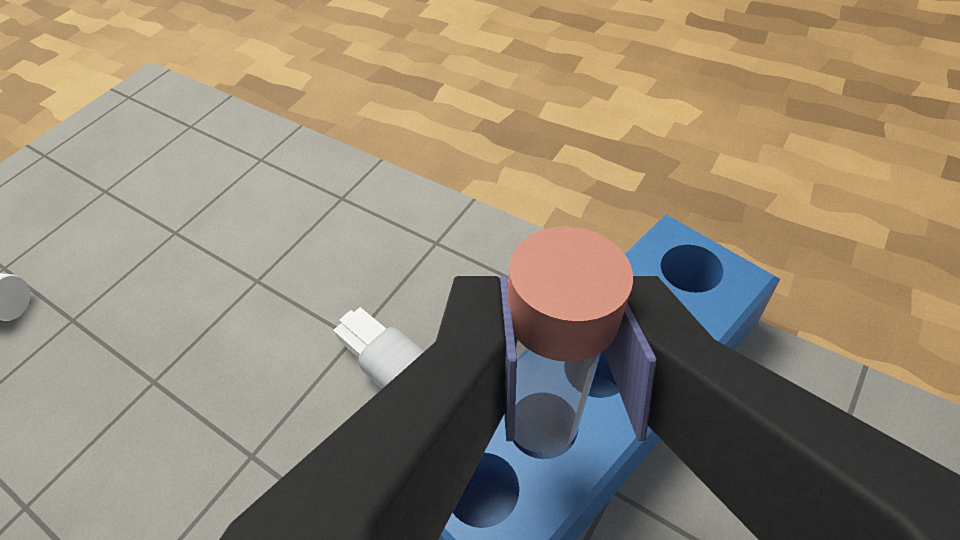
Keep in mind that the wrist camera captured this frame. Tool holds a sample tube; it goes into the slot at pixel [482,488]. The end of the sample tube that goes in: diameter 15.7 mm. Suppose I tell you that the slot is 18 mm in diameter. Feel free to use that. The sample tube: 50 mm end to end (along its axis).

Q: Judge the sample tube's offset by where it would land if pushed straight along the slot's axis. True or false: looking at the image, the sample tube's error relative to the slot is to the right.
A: True
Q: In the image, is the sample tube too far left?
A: No
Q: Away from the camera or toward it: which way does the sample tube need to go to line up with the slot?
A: toward
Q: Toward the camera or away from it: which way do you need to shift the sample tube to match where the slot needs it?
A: Toward
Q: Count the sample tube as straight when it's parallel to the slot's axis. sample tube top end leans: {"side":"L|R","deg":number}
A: {"side":"R","deg":6}
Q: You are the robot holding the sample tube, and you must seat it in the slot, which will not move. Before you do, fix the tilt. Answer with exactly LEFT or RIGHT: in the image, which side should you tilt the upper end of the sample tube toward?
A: LEFT
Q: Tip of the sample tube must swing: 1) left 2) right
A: 2
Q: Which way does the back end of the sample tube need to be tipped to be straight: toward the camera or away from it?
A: The back end needs to be tipped toward the camera.
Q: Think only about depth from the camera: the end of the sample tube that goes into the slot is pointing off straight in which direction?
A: Toward the camera
